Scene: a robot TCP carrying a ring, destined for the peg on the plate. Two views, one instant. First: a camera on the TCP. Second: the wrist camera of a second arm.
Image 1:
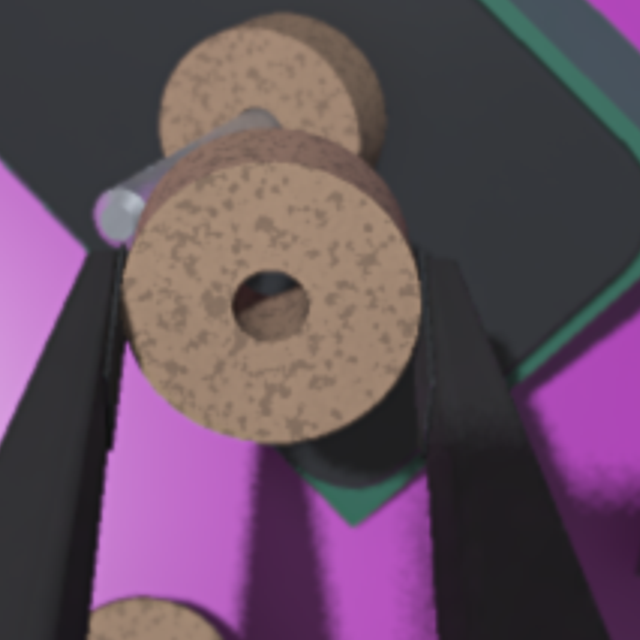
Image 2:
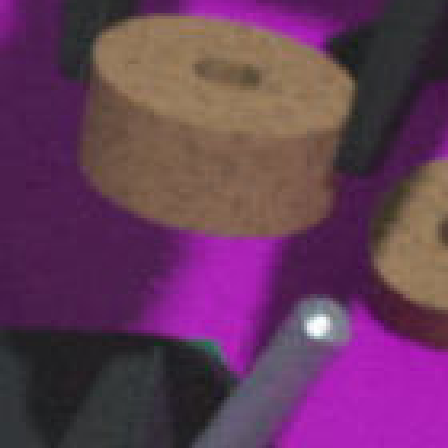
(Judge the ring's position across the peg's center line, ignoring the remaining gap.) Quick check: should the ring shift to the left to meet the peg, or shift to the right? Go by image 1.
It should shift to the left.

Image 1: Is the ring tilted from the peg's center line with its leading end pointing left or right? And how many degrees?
Left, 20°

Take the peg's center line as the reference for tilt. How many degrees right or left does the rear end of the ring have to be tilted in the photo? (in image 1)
20° left.
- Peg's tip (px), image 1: x=117, y=222
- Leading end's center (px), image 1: x=271, y=261
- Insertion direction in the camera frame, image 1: [0.37, -0.25, 0.90]
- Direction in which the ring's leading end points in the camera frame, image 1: [0.02, -0.29, 0.96]
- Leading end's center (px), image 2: x=207, y=173
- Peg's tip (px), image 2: x=331, y=312
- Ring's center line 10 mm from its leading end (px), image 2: x=223, y=94
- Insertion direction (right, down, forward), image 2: [-0.55, 0.68, 0.48]
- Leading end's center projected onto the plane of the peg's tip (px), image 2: x=186, y=205
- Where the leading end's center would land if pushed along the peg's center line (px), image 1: x=288, y=246

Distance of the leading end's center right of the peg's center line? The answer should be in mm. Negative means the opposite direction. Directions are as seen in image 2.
-21

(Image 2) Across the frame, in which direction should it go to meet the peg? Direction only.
right
